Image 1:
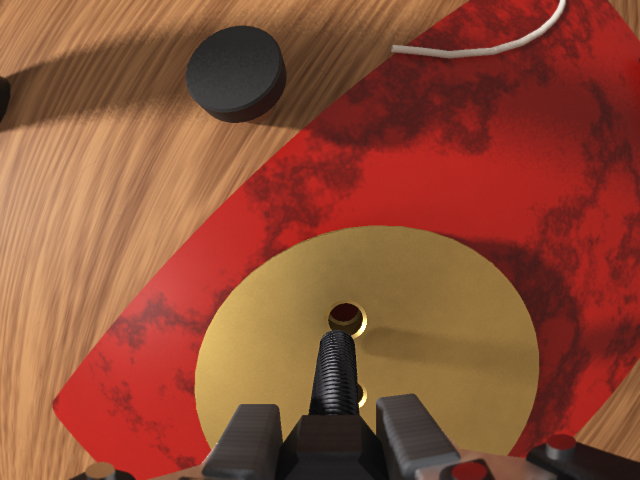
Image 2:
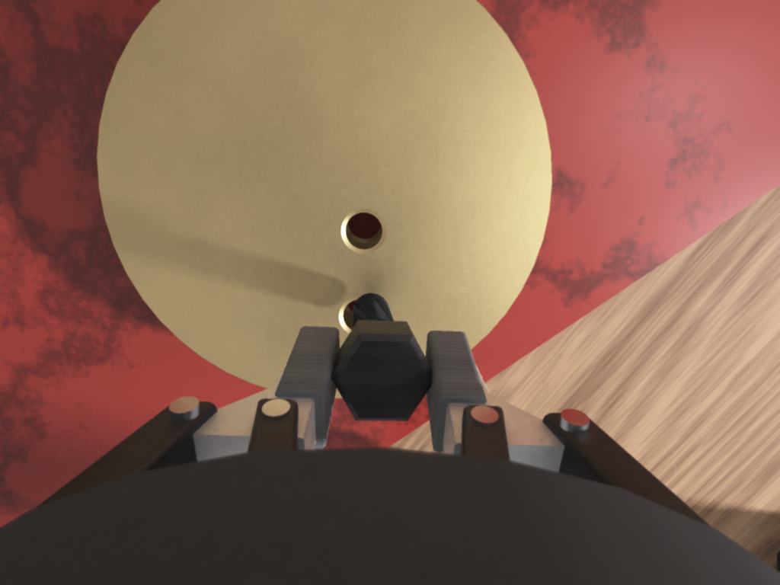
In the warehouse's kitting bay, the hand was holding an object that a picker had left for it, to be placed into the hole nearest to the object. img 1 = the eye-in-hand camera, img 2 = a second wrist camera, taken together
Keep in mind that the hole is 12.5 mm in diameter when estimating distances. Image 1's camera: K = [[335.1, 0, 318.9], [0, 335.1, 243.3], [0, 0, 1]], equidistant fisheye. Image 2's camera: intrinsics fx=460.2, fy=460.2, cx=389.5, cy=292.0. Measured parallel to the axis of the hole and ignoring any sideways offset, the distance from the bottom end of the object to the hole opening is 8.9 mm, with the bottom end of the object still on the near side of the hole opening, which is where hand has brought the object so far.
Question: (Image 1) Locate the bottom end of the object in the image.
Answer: x=337, y=345

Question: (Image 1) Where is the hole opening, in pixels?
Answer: x=345, y=320

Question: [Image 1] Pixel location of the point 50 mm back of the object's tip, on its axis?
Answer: x=332, y=450

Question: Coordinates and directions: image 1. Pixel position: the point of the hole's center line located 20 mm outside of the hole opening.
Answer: x=348, y=339

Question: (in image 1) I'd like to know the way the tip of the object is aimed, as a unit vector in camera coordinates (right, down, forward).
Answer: [0.07, -0.16, 0.99]

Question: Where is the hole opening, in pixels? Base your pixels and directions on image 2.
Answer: x=360, y=316

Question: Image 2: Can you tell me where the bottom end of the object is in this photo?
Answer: x=370, y=309

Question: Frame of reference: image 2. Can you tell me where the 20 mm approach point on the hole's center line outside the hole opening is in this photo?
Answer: x=359, y=338

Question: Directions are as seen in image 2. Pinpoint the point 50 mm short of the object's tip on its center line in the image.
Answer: x=380, y=361

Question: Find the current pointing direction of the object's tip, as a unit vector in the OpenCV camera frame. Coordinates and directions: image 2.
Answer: [-0.09, -0.19, 0.98]

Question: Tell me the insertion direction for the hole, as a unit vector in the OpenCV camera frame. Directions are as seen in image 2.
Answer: [-0.04, -0.29, 0.95]

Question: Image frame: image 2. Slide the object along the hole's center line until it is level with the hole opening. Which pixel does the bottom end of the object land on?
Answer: x=370, y=301

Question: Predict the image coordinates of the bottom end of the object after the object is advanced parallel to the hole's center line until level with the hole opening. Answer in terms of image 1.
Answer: x=336, y=336

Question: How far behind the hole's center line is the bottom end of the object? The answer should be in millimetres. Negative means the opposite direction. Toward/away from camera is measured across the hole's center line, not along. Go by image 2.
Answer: -6

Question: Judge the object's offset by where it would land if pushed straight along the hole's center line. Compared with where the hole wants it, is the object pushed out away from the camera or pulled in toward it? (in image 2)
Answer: Pulled in

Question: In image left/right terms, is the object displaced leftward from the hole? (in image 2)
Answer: No

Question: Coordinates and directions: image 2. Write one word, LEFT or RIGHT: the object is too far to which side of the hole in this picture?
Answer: RIGHT

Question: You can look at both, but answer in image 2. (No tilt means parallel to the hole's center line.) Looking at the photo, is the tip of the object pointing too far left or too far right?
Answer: It's pointing too far left.

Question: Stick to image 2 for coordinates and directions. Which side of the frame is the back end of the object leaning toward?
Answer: Right

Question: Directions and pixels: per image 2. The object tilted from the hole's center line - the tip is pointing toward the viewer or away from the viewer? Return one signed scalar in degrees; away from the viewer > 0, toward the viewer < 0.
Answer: 6

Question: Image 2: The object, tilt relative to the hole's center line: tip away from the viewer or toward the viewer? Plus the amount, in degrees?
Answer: away, 6°
